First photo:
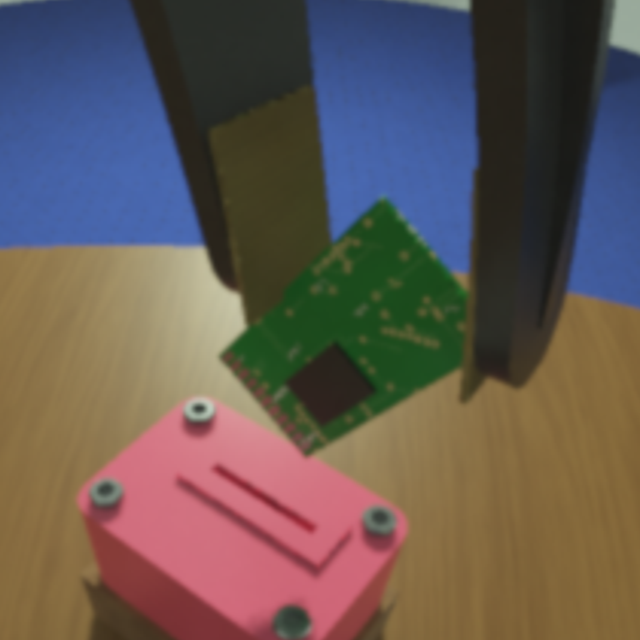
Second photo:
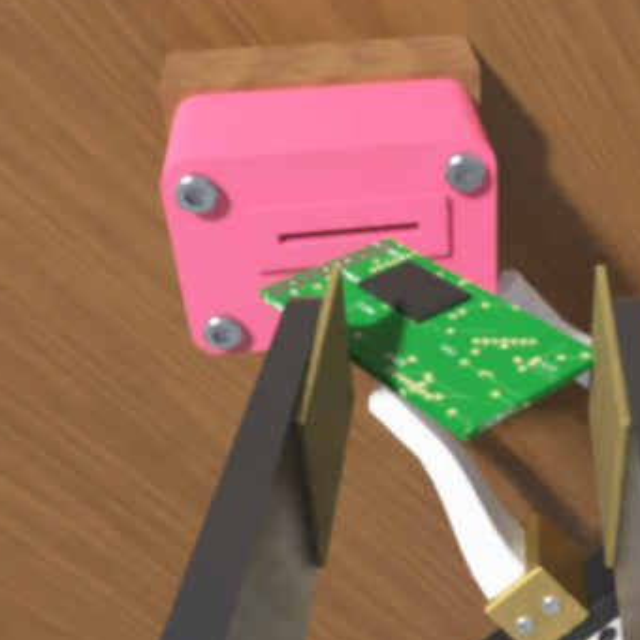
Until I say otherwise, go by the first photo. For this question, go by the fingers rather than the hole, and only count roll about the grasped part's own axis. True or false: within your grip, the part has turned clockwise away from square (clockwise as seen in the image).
False
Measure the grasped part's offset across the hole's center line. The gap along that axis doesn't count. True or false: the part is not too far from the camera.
False
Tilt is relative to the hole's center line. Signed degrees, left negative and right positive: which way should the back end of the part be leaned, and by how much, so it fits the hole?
-27.7°
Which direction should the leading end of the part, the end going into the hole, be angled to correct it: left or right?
right
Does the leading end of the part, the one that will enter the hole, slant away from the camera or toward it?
away
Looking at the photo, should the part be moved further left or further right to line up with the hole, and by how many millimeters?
Further right, 0.7 mm
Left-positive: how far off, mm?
0.7 mm
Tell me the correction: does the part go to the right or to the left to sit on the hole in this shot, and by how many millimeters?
To the right, 0.7 millimeters
